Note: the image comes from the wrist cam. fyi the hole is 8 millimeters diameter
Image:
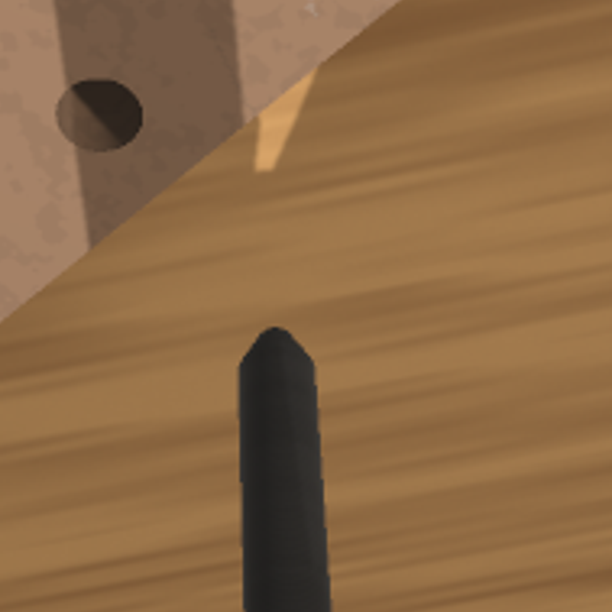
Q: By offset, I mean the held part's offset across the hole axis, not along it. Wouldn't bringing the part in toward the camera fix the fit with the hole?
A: No
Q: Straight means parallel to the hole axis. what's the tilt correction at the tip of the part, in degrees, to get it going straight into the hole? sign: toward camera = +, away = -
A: -4°
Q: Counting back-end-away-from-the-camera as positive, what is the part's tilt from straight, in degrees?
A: 4 degrees
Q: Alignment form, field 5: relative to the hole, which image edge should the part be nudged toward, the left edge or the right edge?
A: Left edge
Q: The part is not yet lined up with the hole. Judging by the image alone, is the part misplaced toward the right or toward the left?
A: Toward the right
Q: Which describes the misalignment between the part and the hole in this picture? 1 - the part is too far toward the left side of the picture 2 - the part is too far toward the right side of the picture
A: 2
